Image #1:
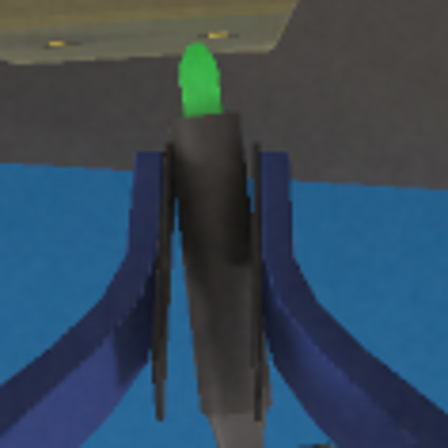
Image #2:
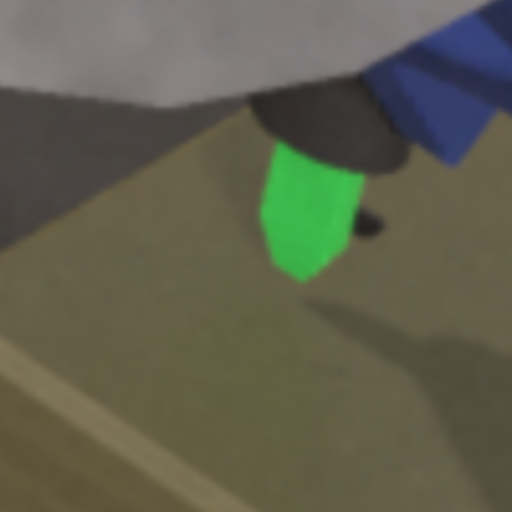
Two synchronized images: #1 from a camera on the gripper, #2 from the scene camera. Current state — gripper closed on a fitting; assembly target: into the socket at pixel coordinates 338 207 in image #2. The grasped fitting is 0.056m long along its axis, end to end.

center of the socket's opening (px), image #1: (217, 36)
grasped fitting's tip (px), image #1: (195, 44)
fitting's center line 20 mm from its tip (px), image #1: (214, 211)
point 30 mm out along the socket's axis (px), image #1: (229, 271)
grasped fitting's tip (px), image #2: (292, 269)
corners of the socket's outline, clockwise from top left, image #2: (288, 190), (313, 175), (388, 223), (364, 239)
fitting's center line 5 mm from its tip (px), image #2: (313, 187)
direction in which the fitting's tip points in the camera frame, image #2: [-0.23, 0.71, 0.66]
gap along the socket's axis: 1.7 mm
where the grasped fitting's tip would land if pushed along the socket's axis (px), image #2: (284, 295)
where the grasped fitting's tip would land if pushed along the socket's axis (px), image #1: (194, 30)
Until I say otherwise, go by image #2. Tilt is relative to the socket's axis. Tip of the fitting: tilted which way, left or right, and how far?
4° to the right
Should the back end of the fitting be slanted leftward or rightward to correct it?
It should be slanted rightward.
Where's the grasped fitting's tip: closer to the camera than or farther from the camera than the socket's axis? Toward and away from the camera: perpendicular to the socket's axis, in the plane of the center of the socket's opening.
closer
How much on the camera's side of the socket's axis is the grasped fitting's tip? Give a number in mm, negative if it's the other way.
9.2
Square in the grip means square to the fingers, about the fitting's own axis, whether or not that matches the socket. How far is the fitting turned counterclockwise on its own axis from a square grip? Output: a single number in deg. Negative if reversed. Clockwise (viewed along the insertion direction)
-4
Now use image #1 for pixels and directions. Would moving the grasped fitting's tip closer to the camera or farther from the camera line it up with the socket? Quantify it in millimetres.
8.9 mm farther
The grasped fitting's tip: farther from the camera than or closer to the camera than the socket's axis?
closer
